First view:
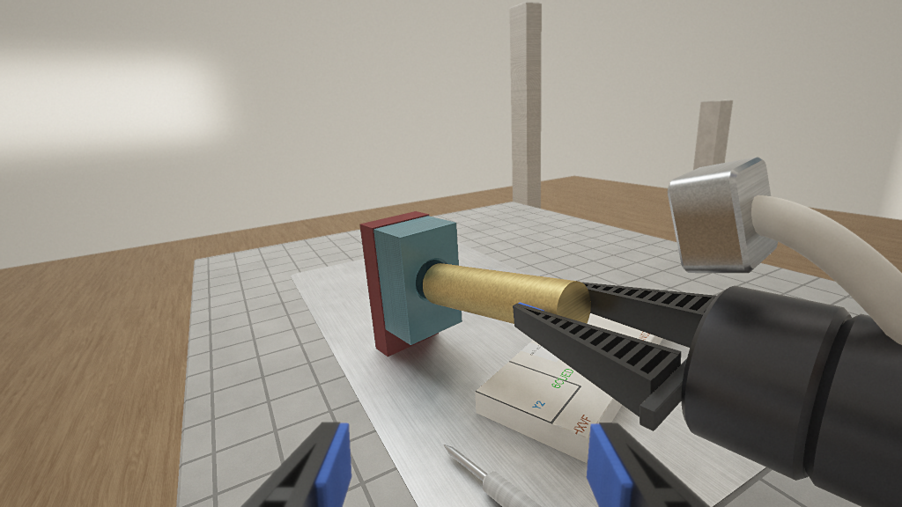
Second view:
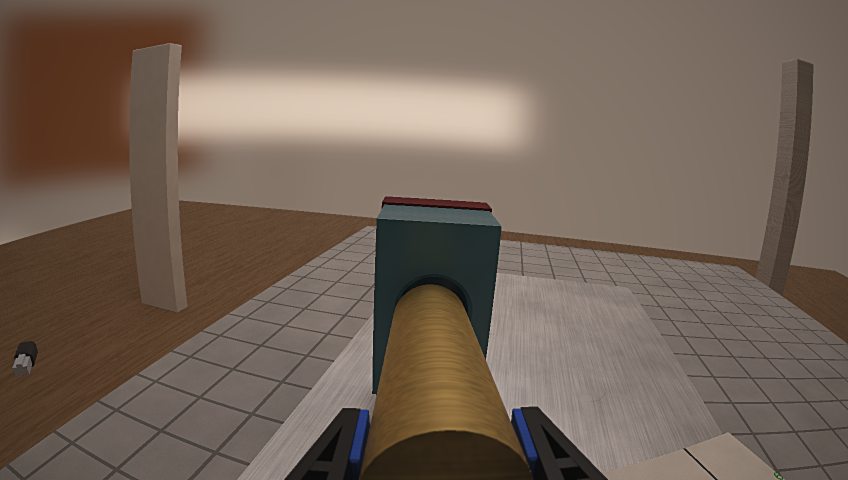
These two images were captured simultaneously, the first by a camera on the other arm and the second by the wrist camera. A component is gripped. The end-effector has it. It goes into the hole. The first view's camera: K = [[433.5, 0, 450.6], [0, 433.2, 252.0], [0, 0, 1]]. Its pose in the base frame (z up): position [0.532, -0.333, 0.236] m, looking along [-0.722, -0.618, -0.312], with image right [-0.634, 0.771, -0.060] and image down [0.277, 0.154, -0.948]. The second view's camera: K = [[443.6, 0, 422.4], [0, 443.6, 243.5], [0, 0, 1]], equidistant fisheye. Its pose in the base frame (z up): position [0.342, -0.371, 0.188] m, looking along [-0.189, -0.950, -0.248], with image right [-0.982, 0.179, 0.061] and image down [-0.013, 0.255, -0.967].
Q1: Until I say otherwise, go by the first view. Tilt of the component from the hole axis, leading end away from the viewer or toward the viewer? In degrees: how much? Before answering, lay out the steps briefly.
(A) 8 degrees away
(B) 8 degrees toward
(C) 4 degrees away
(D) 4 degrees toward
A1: If it were straight, the component would be seen about 42° from end-on
It's seen about 38° from end-on
Its back end leans 42 - 38 = 4° toward the viewer, so its leading end points away from the viewer
Answer: C

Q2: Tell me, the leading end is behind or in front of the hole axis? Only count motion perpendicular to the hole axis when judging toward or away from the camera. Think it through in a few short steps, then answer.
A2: The first view: leading end at [439, 283], hole at [433, 280]
The second view: leading end at [429, 320], hole at [433, 311]
Let g be the gap along the axis, d the offset away from the first view's camera, and s the offset downward in the first view
s ≈ 1.0 mm
In the first view it looks 5.4 mm out along the axis: 0.66 g + 0.75 d = 5.4
In the second view it looks -1.7 mm across the axis (right is positive): 0.76 d - 0.65 s = -1.7
Solving: g = 9.8 mm, d = -1.4 mm
Answer: In front

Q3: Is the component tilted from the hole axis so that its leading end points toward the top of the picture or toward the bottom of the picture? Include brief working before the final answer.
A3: Leading end at [439, 283]
50 mm back along its center line: [483, 292]
If it were straight, that would be at [484, 302]
The difference has a component of 9.0 px toward the top of the picture
At about 1.45 px/mm, that's 9.0 / 1.45 = 6.2 mm
Its back end leans asin(6.2 / 50) = 7° that way, so its leading end points toward the bottom of the picture
Answer: Down
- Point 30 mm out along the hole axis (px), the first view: [458, 290]
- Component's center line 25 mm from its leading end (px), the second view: [431, 337]
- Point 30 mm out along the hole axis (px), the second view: [434, 341]
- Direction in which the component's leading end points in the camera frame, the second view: [-0.01, -0.10, 0.99]
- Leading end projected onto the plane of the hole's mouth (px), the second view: [429, 311]
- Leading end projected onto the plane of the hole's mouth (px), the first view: [432, 280]
